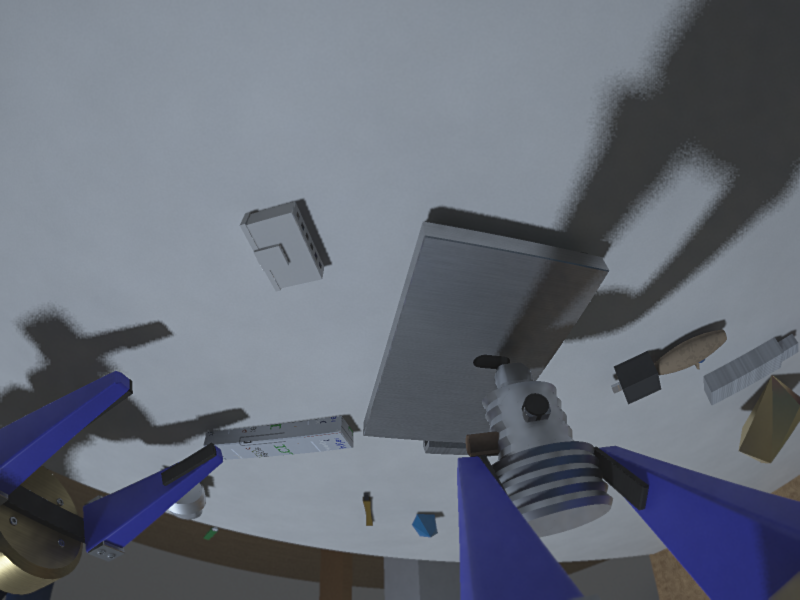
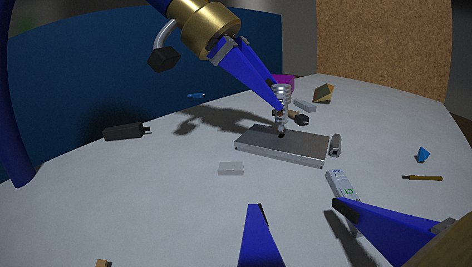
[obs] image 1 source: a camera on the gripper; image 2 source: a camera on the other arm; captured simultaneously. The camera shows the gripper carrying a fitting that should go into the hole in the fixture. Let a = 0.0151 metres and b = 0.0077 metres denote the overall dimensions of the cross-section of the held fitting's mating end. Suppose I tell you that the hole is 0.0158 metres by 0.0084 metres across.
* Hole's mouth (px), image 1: [491, 362]
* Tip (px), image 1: [510, 368]
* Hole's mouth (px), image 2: [281, 135]
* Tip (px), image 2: [281, 130]
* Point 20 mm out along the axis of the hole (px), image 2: [281, 122]
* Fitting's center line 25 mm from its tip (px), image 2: [281, 114]
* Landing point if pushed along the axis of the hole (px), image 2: [280, 133]
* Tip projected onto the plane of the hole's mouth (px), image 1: [508, 359]

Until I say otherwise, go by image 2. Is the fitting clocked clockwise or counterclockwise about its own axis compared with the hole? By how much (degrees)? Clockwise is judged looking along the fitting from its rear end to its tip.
Counterclockwise, 12°

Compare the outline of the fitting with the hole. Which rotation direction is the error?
Counterclockwise

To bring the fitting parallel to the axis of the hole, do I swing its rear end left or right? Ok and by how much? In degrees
Right, 1°

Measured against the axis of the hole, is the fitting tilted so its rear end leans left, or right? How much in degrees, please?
Left, 1°

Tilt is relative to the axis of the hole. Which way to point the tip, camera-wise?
Away from the camera.

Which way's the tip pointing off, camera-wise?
Toward the camera.

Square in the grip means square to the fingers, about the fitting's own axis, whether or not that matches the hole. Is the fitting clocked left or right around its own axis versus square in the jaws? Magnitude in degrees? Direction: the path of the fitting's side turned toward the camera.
0°

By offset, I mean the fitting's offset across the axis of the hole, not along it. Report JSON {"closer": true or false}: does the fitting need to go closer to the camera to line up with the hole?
{"closer": true}

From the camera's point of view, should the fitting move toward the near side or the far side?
Toward the near side.

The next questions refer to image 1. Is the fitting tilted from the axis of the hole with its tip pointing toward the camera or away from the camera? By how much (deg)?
0°
